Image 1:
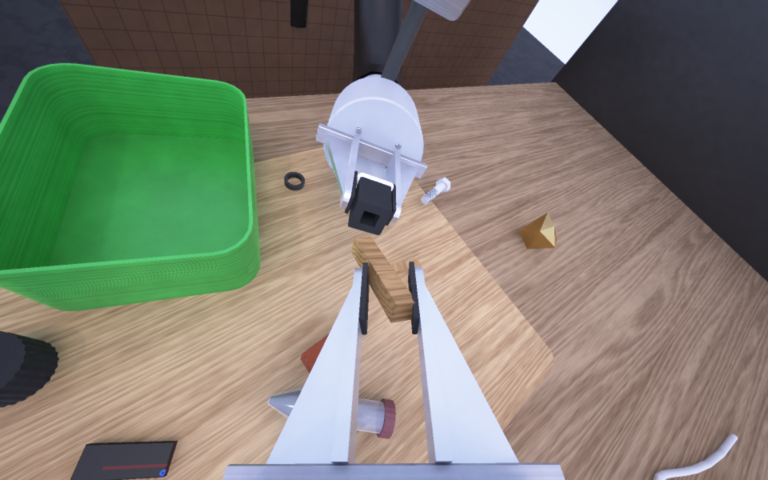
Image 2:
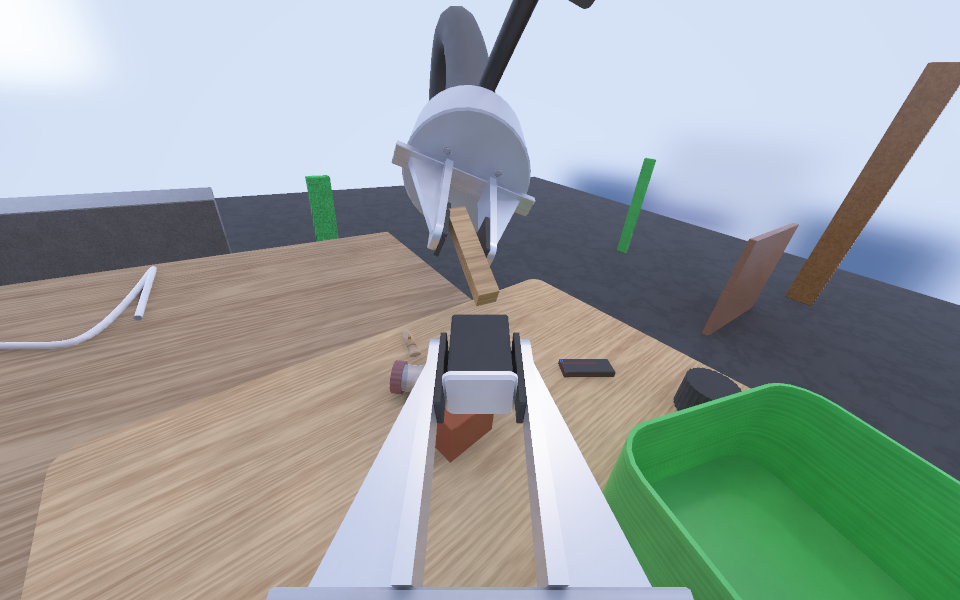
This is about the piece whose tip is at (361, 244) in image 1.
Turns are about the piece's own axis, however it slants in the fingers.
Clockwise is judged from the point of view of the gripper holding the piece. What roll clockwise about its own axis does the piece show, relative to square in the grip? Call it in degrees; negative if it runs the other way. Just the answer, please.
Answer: 16.6
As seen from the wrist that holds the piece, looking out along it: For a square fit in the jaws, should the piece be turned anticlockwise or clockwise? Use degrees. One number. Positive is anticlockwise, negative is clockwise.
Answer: 16.6
